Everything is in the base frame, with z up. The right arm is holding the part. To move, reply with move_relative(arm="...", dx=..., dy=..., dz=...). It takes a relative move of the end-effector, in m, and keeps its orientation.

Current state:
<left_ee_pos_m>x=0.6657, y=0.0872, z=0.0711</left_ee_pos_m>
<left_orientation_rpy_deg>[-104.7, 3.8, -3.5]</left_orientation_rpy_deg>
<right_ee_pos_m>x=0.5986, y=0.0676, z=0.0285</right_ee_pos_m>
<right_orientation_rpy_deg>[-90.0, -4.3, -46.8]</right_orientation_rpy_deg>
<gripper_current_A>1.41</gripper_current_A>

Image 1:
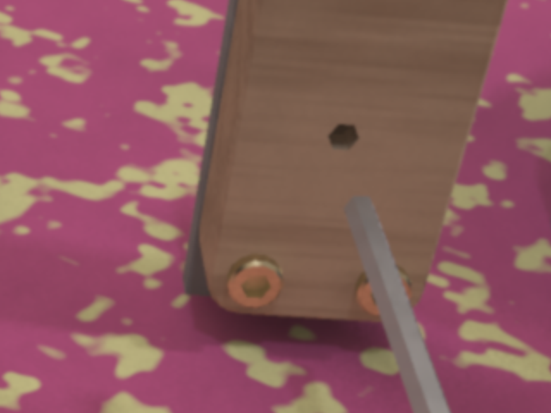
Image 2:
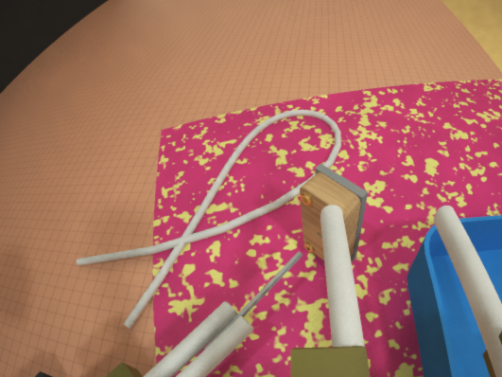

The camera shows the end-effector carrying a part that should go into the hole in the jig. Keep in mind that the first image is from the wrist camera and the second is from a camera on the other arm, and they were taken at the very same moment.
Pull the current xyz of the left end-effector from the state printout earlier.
x=0.6657, y=0.0872, z=0.0711
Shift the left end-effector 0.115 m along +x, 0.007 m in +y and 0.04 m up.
move_relative(arm="left", dx=0.1150, dy=0.0070, dz=0.0400)
